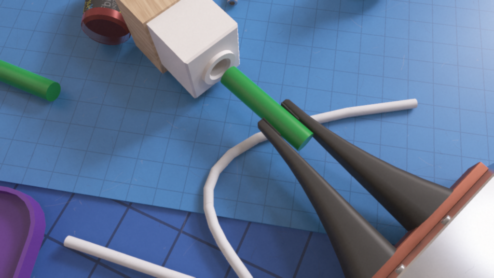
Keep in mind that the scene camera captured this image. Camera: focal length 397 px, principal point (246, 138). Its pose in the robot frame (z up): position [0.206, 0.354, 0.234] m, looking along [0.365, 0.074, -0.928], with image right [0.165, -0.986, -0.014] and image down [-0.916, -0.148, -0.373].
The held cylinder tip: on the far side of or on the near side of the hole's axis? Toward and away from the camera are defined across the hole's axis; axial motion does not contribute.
far side
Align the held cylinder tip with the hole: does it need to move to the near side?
yes
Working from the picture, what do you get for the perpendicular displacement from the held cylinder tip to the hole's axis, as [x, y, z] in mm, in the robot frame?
[-2.0, 1.6, 4.9]
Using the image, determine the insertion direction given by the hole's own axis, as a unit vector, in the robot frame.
[0.63, 0.78, 0.00]
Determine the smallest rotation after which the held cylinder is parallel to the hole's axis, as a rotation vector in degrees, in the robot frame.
[0, 0, -3]
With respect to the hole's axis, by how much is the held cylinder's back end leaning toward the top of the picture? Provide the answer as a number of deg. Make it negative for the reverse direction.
3.3
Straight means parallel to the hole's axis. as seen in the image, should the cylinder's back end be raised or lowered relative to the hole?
it should be lowered.
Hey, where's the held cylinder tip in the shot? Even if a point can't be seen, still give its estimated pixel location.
(228, 75)
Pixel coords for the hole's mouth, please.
(220, 69)
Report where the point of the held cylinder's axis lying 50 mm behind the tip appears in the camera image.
(288, 127)
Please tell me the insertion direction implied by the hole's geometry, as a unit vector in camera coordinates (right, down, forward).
[-0.67, -0.69, 0.29]
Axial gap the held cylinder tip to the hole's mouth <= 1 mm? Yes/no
no
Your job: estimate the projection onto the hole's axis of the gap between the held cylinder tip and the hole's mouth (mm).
4 mm
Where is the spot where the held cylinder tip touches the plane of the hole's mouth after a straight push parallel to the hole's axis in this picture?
(224, 70)
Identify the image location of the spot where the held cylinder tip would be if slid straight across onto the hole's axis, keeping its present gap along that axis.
(224, 73)
